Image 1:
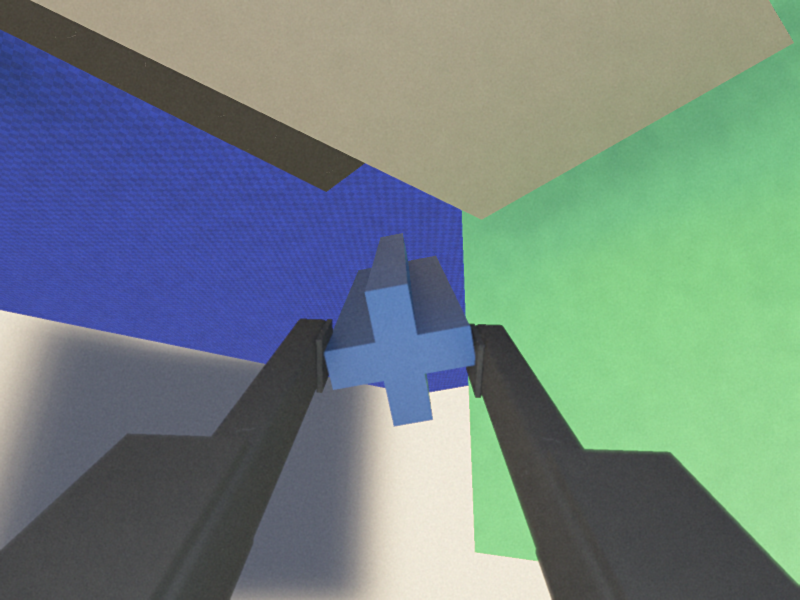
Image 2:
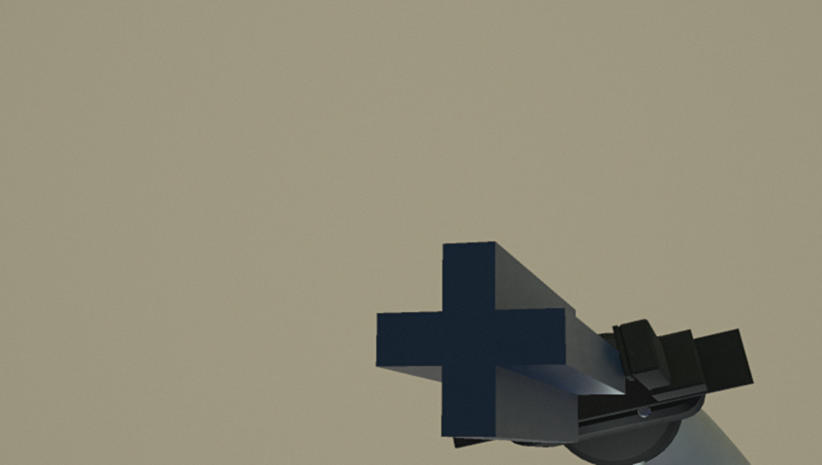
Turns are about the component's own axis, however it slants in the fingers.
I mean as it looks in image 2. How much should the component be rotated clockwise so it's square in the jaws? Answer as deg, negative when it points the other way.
-12

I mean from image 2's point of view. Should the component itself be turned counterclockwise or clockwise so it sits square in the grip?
Counterclockwise

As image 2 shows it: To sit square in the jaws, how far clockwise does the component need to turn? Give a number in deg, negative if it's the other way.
-12
